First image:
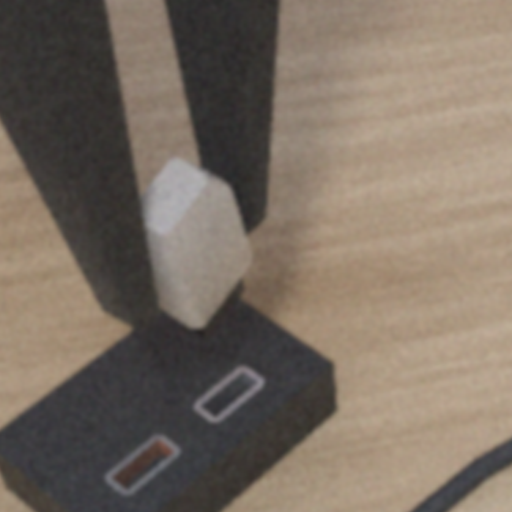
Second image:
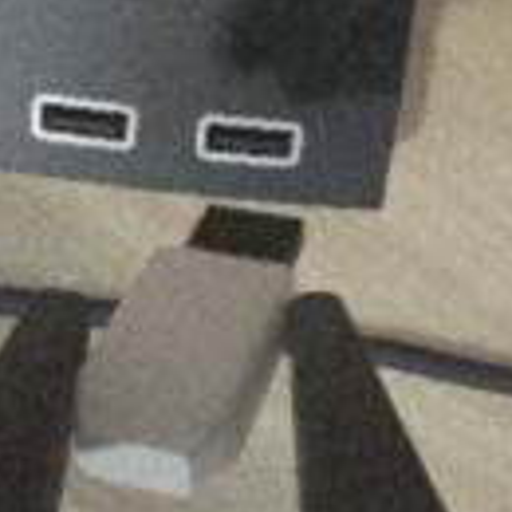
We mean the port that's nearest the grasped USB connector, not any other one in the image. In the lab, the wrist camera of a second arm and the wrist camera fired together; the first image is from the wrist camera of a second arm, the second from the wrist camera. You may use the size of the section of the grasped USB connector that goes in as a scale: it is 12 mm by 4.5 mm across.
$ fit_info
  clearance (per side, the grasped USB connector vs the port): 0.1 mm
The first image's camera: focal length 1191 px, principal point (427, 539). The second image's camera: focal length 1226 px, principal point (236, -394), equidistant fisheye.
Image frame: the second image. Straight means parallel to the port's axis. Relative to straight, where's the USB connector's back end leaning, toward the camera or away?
It's leaning away from the camera.
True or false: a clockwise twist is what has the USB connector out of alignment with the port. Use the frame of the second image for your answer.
False
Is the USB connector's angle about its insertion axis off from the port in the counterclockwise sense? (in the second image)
Yes.
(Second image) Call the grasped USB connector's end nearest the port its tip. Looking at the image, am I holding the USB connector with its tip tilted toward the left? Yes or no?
No
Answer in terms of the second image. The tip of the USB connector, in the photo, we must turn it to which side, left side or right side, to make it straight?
left
